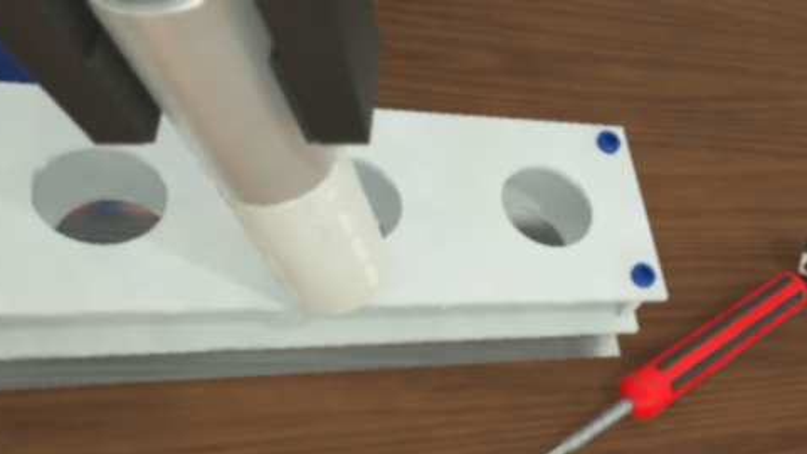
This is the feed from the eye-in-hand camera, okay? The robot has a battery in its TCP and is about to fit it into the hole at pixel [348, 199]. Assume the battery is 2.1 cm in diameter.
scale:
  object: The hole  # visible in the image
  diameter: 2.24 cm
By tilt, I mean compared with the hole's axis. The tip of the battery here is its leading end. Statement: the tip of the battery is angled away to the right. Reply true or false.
true

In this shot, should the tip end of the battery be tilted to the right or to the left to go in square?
It should be tilted to the left.

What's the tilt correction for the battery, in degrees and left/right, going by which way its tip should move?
21.0° left

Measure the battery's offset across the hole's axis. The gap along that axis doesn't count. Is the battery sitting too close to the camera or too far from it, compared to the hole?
Too close

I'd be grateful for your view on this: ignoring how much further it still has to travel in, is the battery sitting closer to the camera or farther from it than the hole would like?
closer
